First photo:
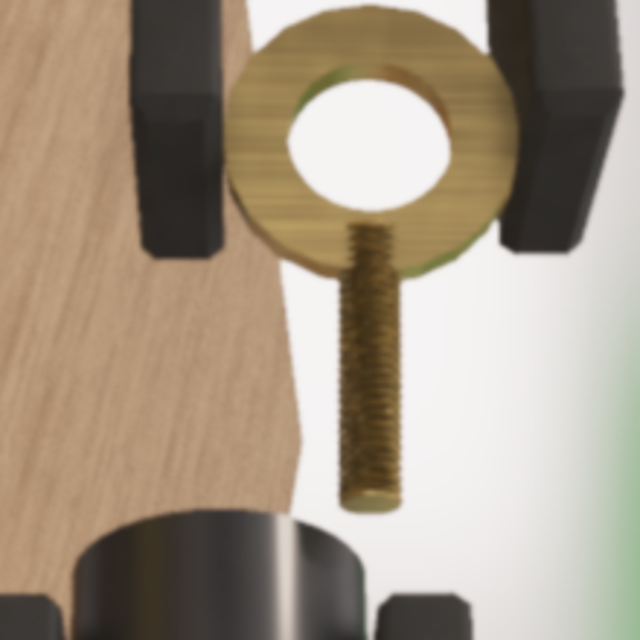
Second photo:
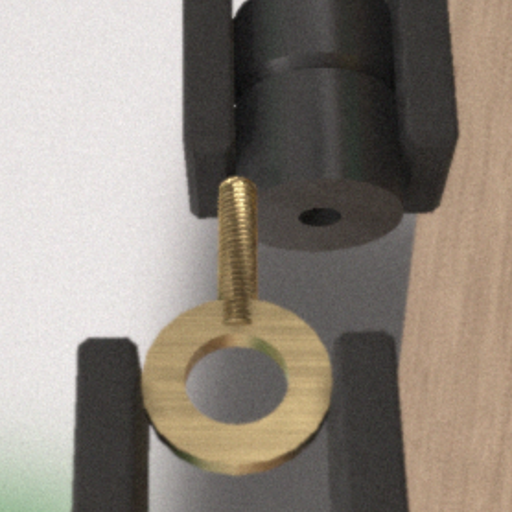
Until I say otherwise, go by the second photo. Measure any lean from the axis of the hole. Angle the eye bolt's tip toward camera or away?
toward

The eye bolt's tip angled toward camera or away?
away

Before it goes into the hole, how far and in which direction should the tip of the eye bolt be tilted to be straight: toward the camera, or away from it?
11° toward the camera

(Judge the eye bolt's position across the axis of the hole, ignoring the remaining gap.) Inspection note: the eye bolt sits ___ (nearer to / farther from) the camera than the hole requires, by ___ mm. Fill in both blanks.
Nearer to, 8.5 mm

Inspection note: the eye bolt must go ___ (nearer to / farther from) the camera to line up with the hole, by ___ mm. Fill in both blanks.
Farther from, 8.5 mm

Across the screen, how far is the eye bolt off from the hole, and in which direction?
8.5 mm to the left

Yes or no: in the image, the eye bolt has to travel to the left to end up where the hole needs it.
No

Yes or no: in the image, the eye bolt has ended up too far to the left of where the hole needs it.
Yes
